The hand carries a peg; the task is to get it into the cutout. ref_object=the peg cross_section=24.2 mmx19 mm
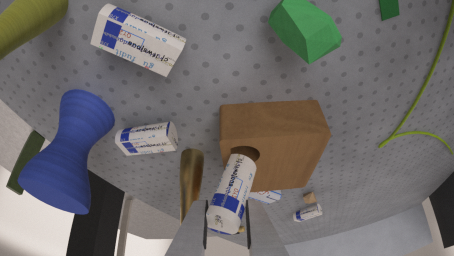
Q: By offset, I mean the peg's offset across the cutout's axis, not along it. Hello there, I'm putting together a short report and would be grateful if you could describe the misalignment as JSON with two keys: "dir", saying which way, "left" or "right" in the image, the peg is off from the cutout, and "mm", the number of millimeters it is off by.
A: {"dir": "left", "mm": 2.0}

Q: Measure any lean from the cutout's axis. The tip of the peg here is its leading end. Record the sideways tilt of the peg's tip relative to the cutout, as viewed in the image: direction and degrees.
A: Right, 17.3°

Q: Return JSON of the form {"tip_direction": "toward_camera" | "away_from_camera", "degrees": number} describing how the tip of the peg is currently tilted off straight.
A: {"tip_direction": "away_from_camera", "degrees": 12.9}

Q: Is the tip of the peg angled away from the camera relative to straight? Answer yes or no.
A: yes

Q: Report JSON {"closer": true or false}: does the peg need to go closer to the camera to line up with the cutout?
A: {"closer": true}
